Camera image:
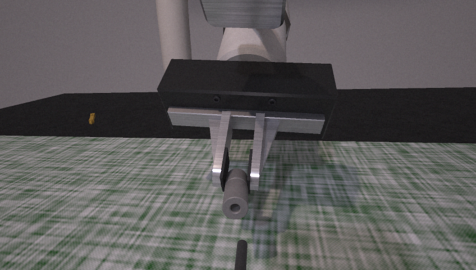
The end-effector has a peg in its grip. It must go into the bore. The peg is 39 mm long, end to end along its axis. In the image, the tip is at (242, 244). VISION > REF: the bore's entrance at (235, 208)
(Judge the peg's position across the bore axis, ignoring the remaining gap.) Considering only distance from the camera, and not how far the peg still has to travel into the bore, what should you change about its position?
Move it closer to the camera

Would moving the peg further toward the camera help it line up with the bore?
Yes

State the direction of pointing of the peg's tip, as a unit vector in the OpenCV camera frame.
[0.07, -0.23, 0.97]

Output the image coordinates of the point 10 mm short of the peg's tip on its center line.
(240, 263)

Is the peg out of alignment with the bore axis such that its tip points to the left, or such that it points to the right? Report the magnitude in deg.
right, 3 degrees

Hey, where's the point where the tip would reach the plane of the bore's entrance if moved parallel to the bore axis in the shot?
(242, 213)
